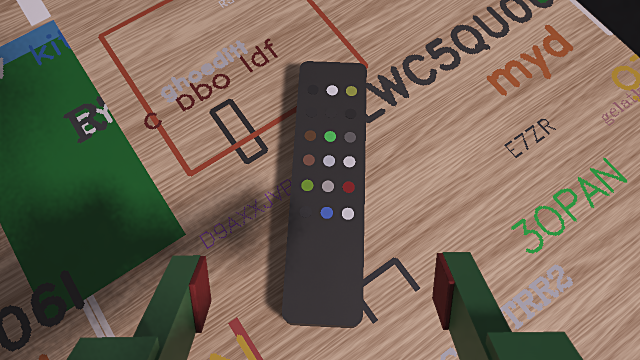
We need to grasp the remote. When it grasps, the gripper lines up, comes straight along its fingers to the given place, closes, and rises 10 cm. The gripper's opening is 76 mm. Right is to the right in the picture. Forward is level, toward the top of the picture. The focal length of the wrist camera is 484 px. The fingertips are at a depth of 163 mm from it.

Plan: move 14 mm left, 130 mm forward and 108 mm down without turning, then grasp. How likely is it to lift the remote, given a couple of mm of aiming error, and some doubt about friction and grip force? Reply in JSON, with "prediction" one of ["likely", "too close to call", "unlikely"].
{"prediction": "unlikely"}

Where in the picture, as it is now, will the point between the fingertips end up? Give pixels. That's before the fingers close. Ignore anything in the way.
(299, 101)
